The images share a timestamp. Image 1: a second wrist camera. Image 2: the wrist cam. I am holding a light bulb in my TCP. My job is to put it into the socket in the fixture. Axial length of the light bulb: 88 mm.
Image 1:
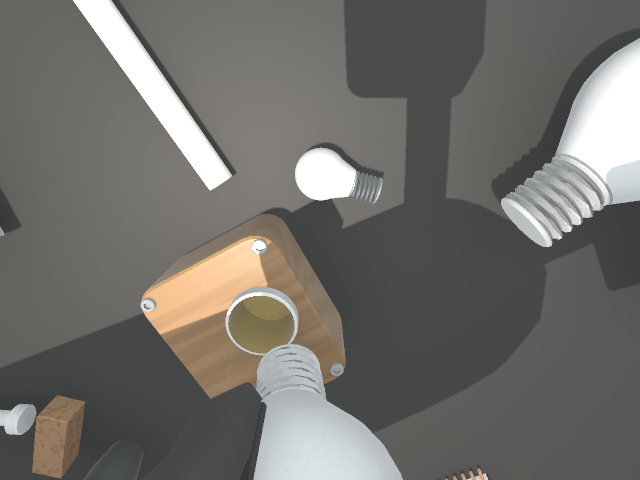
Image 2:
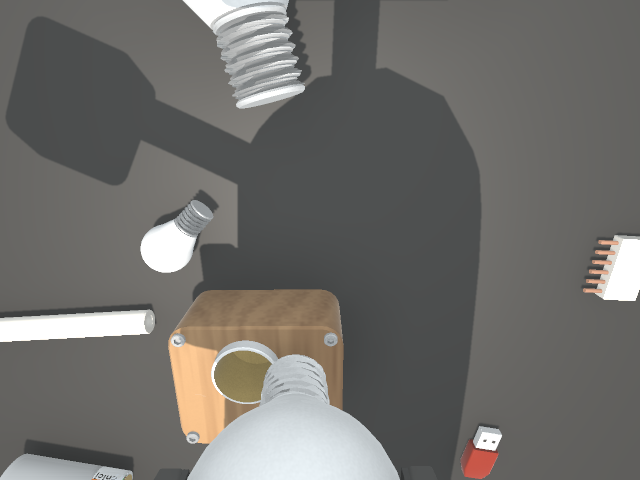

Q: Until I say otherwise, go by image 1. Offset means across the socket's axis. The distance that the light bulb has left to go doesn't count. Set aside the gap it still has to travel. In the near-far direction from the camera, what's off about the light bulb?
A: It's too far from the camera.

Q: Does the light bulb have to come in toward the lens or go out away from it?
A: in

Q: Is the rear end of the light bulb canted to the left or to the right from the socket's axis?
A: Right

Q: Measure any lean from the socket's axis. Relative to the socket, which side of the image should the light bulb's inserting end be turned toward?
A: Right

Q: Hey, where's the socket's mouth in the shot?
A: (261, 325)

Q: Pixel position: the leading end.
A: (289, 369)

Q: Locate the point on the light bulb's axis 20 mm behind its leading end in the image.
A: (291, 406)

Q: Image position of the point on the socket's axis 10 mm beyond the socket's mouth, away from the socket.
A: (257, 340)

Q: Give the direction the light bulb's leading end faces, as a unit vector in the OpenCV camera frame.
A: [-0.12, -0.32, 0.94]

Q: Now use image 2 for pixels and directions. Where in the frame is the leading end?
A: (295, 381)

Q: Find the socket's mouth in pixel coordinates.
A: (245, 377)

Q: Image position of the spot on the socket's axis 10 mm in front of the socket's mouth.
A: (240, 394)

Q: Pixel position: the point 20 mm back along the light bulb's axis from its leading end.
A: (294, 414)

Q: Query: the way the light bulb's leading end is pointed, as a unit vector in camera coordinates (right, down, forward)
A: [-0.06, -0.22, 0.97]

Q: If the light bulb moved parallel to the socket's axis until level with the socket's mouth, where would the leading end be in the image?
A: (295, 375)

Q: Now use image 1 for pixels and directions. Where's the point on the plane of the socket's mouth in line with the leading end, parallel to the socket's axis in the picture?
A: (289, 363)
